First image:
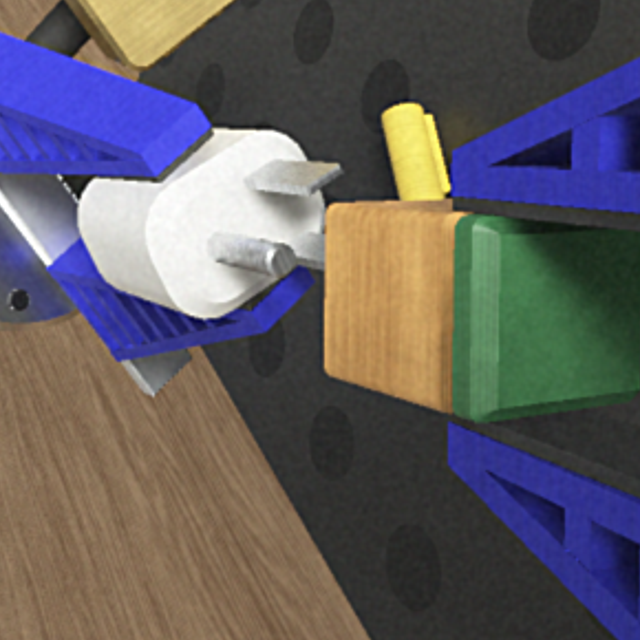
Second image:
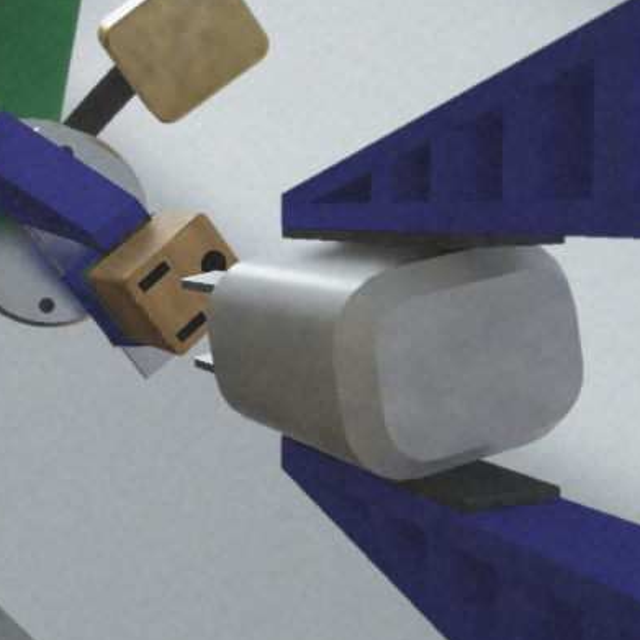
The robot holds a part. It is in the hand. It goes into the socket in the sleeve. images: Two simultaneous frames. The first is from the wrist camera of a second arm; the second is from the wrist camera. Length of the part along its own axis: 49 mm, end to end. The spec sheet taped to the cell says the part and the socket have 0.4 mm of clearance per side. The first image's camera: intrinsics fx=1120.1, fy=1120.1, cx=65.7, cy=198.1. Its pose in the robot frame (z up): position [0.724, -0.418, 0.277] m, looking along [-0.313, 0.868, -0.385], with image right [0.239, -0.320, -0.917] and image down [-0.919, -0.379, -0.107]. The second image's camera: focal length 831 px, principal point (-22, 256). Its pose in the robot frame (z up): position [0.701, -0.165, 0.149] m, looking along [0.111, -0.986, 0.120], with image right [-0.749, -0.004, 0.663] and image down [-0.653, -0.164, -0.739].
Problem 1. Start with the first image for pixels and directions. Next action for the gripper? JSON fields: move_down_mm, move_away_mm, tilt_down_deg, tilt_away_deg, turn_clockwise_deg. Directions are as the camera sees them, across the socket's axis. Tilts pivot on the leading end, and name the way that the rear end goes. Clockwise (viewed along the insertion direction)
{"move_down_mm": 4.0, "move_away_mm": -6.1, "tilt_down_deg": 2, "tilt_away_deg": -1, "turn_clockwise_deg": -28}
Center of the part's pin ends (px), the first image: (315, 239)
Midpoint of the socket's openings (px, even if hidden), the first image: (401, 284)
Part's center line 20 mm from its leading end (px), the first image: (239, 224)
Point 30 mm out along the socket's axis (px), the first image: (255, 258)
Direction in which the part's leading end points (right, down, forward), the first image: [0.38, 0.08, -0.92]
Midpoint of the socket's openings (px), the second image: (192, 284)
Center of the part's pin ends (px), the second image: (233, 311)
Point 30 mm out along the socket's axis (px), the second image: (289, 300)
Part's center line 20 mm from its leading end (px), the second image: (310, 327)
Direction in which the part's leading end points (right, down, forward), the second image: [-0.23, -0.04, 0.97]
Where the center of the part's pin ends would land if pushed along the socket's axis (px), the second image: (159, 296)
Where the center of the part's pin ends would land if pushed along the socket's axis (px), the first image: (447, 257)
